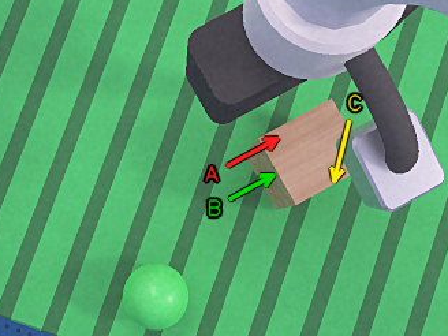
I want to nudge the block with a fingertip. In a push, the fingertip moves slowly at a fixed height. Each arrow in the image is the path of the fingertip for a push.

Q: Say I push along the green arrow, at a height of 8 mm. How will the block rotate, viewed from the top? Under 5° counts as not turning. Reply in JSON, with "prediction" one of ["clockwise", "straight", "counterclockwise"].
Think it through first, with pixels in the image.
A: The push goes from [230, 198] to [272, 175].
In the image, it goes mostly right.
The center of mass is at [301, 158]. Projected to the push's height, it's at [293, 163].
The push's line passes through the center of mass.
Pushing right, through the center of mass, slides it with almost no turn.
Answer: {"prediction": "straight"}
